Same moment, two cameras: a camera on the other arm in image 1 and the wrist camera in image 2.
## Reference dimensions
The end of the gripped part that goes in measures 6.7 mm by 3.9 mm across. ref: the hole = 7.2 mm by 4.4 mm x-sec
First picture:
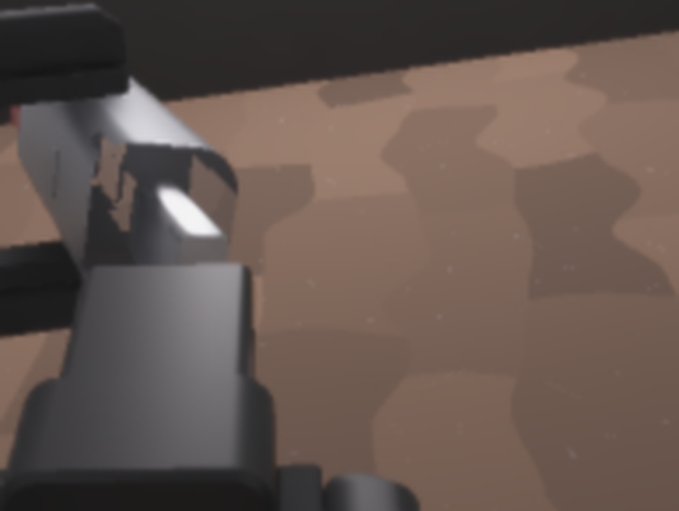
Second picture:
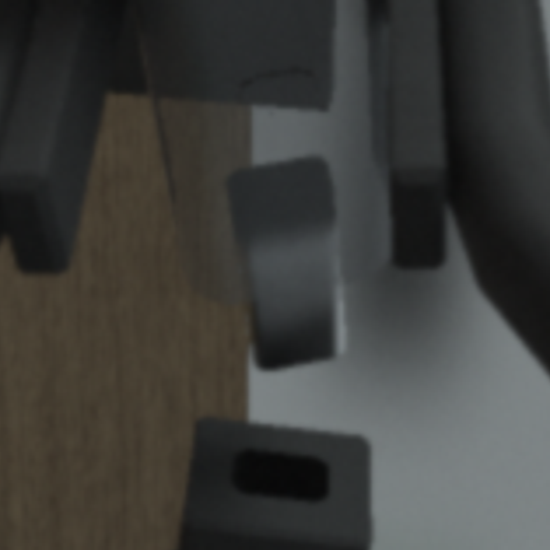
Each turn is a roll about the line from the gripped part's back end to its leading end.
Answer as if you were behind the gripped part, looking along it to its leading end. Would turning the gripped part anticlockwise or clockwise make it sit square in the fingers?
clockwise

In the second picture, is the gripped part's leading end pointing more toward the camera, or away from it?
away

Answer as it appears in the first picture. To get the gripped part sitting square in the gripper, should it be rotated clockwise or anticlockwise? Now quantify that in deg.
anticlockwise, 12°

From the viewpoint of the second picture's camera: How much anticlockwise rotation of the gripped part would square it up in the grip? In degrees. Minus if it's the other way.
-12
